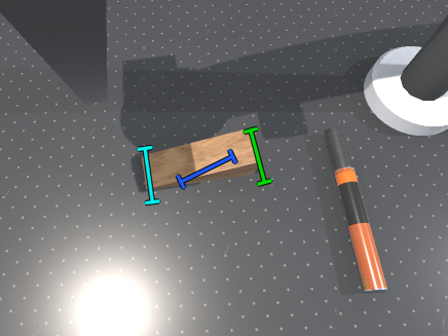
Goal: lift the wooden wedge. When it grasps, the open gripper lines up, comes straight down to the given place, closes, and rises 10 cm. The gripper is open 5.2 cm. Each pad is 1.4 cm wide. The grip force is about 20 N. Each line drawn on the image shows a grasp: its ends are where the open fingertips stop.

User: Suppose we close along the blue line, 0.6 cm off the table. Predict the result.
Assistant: A finger hits the wooden wedge on the way in.
